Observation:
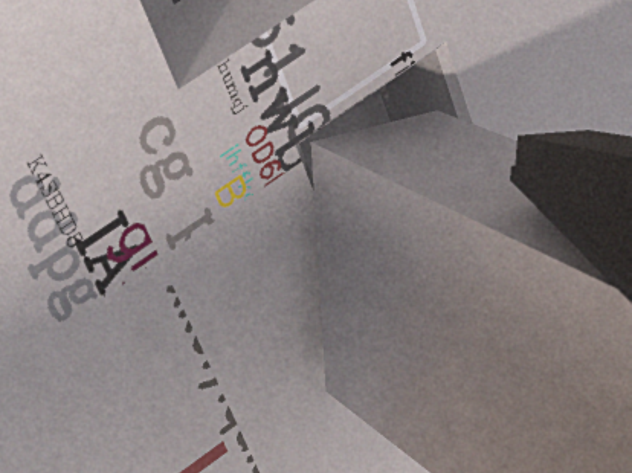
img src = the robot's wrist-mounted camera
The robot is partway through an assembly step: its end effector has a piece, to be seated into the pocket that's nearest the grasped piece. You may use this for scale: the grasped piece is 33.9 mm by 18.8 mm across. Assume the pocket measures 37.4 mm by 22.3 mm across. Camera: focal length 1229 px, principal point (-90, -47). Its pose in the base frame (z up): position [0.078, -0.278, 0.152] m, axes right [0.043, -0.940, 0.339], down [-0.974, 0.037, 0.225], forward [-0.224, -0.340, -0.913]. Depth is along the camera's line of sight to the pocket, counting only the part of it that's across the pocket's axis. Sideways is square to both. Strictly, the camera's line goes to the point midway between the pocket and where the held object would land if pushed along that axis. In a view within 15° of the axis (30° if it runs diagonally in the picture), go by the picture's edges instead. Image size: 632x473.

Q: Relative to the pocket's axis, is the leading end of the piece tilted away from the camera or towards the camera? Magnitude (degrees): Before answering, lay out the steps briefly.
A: Leading end at (377, 249)
30 mm back along its center line: (565, 356)
If it were straight, that would be at (571, 374)
The difference has a component of 14.1 px towards the camera
At about 6.21 px/mm, that's 14.1 / 6.21 = 2.3 mm
Its rear end leans asin(2.3 / 30) = 4° that way, so its leading end points away from the camera
=> away, 4°
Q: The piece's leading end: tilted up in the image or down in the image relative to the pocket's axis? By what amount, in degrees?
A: down, 3°
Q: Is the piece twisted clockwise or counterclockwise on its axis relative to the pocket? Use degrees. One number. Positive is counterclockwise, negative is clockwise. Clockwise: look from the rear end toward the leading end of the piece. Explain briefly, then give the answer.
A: Across its leading end, its midline runs from (371, 130) to (382, 363)
Matched to the pocket, that would run from (332, 147) to (418, 344)
So it's rolled about 21° clockwise
=> -21
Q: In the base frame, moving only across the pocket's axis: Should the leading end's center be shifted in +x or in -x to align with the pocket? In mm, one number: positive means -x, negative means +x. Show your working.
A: Move down in the image ≈ -6.7 mm, along [-0.86, 0.52, 0.00]
Move away from the camera ≈ 4.1 mm, along [-0.52, -0.86, 0.00]
x: -6.7 × -0.86 + 4.1 × -0.52 = 3.6 mm
=> -3.6
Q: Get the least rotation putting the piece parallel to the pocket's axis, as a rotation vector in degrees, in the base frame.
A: [2, -5, 0]
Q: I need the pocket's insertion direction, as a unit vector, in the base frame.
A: [0.00, 0.00, -1.00]
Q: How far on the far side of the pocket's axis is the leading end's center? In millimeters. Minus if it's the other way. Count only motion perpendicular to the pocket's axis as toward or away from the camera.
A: -4.1
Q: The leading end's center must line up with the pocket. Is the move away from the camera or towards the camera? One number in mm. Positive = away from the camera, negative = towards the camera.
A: 4.1
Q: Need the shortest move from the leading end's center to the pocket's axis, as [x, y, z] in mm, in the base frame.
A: [3.6, -6.9, 0.0]
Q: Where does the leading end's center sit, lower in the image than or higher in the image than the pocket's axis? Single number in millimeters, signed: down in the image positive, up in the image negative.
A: 6.7
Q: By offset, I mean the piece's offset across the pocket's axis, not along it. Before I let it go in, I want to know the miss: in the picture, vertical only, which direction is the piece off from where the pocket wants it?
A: Down
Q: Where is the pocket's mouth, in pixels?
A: (414, 211)
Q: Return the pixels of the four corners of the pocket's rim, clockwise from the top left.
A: (304, 146), (441, 52), (513, 270), (388, 362)
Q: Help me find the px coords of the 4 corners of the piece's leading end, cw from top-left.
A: (312, 144), (427, 115), (437, 346), (326, 381)
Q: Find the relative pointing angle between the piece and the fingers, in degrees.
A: 19°
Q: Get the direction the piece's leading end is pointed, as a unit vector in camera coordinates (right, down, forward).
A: [-0.30, -0.15, 0.94]
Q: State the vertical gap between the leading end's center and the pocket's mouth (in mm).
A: 1.7 mm
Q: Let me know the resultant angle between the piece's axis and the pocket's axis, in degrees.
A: 5°
